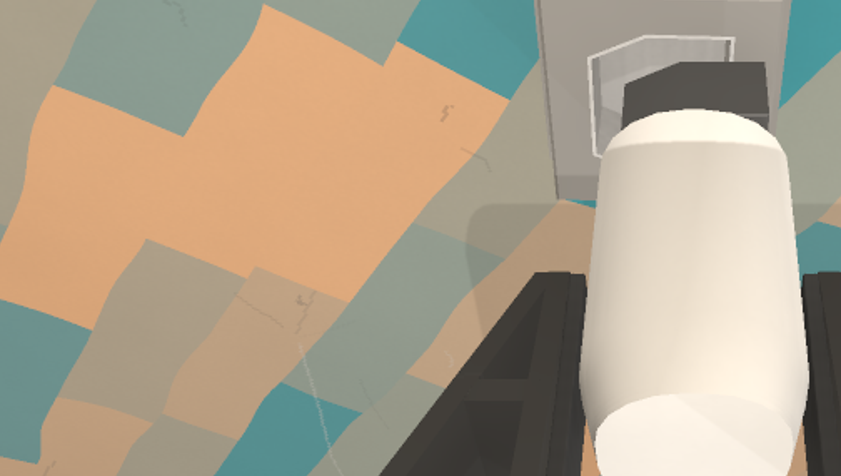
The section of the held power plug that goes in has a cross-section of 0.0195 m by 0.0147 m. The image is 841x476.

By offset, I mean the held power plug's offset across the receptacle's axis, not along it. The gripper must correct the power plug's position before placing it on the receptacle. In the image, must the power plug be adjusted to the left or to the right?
To the left
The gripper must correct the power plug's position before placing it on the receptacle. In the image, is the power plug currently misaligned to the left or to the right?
To the right
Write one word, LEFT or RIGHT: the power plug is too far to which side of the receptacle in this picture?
RIGHT
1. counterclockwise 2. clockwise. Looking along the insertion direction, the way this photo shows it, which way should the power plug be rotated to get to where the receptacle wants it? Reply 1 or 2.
2
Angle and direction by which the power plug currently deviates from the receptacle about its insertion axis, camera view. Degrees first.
2° counterclockwise
